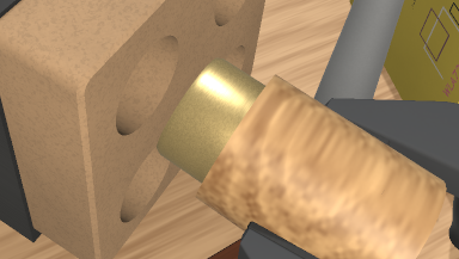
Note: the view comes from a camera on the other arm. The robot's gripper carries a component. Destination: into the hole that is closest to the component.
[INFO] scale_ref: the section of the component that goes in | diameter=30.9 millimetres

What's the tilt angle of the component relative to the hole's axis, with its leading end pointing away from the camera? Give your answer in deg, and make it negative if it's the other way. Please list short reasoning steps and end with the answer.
If it were straight, the component would be seen about 73° from end-on
It's seen about 82° from end-on
Its rear end leans 82 - 73 = 9° away from the camera, so its leading end points toward the camera
Answer: -9
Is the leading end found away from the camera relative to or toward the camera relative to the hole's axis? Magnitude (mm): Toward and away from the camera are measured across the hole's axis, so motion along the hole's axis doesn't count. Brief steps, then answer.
Leading end at [187, 103], hole at [148, 85]
Gap along the axis ≈ 13.3 mm
Pushed straight in, it lands at [147, 81]
Its miss has a component of 3.3 px toward the camera
Scale that way ≈ 1.25 px/mm
Offset = 3.3 / 1.25 = 2.6 mm
Answer: Toward, 2.6 mm
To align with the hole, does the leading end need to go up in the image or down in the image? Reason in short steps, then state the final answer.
Leading end at [187, 103], hole at [148, 85]
Gap along the axis ≈ 13.3 mm
Pushed straight in, it lands at [147, 81]
Its miss has a component of 2.8 px up in the image
Scale that way ≈ 3.59 px/mm
Offset = 2.8 / 3.59 = 0.8 mm
Answer: Down
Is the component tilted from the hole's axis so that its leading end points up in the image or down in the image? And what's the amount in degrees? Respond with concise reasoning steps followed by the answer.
Leading end at [187, 103]
50 mm back along its center line: [349, 211]
If it were straight, that would be at [360, 196]
The difference has a component of 18.6 px down in the image
At about 4.01 px/mm, that's 18.6 / 4.01 = 4.6 mm
Its rear end leans asin(4.6 / 50) = 5° that way, so its leading end points up in the image
Answer: Up, 5°
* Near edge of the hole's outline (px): [130, 76]
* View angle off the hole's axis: 70°
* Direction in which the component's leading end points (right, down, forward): [-0.82, -0.54, 0.20]
